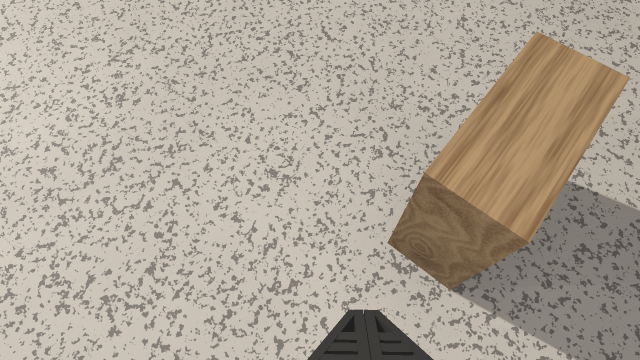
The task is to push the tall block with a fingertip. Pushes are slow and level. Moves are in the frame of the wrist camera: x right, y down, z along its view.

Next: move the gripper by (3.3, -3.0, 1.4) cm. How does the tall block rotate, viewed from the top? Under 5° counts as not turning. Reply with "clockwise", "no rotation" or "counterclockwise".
no rotation

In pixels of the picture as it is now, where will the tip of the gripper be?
(469, 198)

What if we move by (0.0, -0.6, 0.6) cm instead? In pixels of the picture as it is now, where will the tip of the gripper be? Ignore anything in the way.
(360, 288)

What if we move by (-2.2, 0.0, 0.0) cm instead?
(277, 320)

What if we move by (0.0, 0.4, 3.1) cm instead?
(352, 297)
